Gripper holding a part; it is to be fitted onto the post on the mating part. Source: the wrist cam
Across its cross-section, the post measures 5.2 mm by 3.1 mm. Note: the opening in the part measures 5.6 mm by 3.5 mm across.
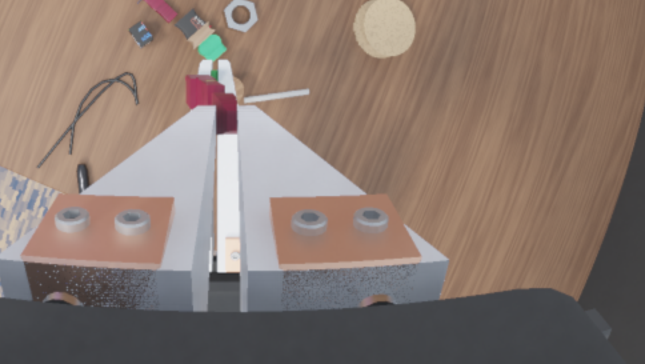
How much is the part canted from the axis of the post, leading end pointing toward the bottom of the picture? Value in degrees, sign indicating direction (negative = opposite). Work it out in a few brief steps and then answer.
Leading end at (197, 89)
50 mm back along its center line: (214, 104)
If it were straight, that would be at (186, 91)
The difference has a component of 13.0 px toward the bottom of the picture
At about 2.92 px/mm, that's 13.0 / 2.92 = 4.5 mm
Its rear end leans asin(4.5 / 50) = 5° that way, so its leading end points toward the top of the picture
Final answer: -5
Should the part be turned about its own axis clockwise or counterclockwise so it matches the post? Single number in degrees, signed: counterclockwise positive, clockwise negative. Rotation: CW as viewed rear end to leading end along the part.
-1
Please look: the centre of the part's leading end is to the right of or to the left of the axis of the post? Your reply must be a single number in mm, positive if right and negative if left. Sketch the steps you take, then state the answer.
Leading end at (197, 89), post at (214, 76)
Gap along the axis ≈ 1.6 mm
Pushed straight on, it lands at (197, 89)
Its miss has a component of 16.2 px left
Scale that way ≈ 2.26 px/mm
Offset = 16.2 / 2.26 = 7.2 mm
Final answer: -7.2
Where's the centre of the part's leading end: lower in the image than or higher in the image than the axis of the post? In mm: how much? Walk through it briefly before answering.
Leading end at (197, 89), post at (214, 76)
Gap along the axis ≈ 1.6 mm
Pushed straight on, it lands at (197, 89)
Its miss has a component of 12.9 px toward the bottom of the picture
Scale that way ≈ 2.26 px/mm
Offset = 12.9 / 2.26 = 5.7 mm
Final answer: 5.7 mm lower
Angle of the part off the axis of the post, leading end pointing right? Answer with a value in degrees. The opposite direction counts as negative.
-11
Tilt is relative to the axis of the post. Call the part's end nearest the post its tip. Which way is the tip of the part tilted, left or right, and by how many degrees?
Left, 11 degrees
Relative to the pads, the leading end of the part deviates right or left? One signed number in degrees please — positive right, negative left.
-10
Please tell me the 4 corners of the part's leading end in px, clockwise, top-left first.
(185, 74), (209, 74), (209, 103), (185, 103)
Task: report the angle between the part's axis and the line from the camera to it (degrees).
9
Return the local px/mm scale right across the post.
2.3
